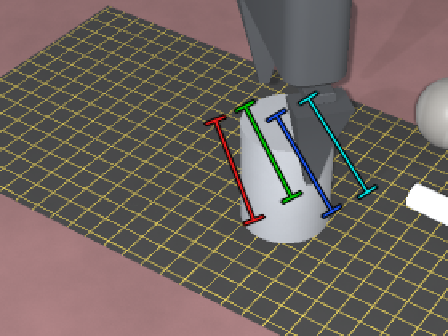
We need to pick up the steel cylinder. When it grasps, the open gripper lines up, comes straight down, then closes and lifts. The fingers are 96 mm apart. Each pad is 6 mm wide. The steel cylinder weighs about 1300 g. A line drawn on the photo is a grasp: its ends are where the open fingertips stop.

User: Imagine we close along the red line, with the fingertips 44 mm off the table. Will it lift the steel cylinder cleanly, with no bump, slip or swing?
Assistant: No
